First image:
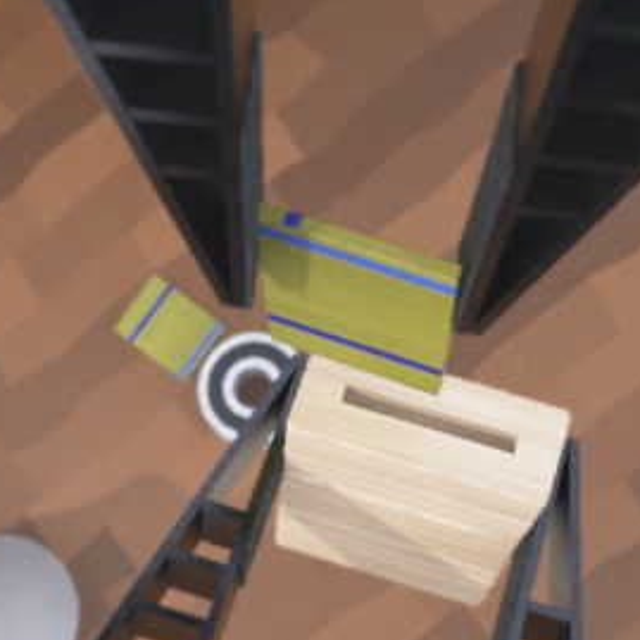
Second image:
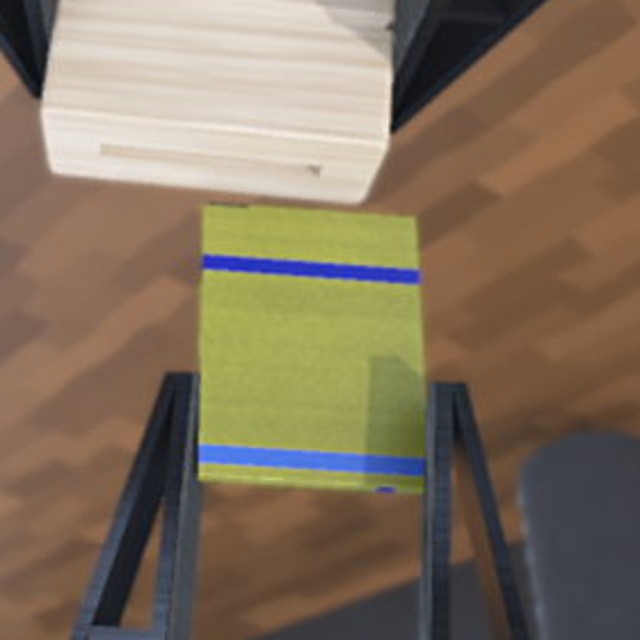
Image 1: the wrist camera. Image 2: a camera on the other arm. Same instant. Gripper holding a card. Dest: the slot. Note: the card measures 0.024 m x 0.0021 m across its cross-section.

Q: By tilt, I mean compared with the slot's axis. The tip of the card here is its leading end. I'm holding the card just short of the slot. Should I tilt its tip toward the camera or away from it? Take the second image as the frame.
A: Toward the camera.

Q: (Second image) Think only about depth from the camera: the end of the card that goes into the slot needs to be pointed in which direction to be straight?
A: Toward the camera

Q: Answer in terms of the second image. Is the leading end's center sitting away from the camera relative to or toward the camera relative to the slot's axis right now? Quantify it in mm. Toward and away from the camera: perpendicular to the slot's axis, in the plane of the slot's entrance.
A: away, 4 mm

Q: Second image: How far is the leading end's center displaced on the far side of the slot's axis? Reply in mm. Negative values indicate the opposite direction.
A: 4

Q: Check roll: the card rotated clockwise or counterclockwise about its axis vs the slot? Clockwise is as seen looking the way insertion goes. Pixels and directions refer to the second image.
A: clockwise

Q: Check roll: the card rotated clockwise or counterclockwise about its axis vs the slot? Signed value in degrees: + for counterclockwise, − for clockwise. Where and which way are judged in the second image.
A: -4

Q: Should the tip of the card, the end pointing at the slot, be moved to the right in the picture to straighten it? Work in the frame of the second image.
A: Yes

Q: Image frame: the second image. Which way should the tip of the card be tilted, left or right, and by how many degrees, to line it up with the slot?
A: Right, 4 degrees

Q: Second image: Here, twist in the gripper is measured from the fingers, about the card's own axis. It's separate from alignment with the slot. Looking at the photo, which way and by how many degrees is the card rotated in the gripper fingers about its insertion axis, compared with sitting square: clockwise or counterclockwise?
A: clockwise, 14°

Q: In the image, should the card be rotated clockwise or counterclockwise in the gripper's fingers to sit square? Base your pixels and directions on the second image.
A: counterclockwise
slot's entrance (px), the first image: [429, 418]
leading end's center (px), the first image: [356, 362]
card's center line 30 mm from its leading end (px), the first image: [357, 249]
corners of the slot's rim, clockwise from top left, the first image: [346, 383], [519, 435], [514, 454], [340, 402]
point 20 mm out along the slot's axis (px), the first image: [455, 346]
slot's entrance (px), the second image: [209, 160]
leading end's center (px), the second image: [308, 213]
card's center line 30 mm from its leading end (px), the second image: [312, 466]
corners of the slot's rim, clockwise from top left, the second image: [98, 143], [322, 165], [318, 177], [99, 155]
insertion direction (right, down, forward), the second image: [0.11, -0.96, 0.26]
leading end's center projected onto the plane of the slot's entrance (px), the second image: [311, 183]
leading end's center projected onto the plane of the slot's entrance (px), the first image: [353, 374]

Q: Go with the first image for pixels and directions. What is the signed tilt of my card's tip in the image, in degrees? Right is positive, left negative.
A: 4°

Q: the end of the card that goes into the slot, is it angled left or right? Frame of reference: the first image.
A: right
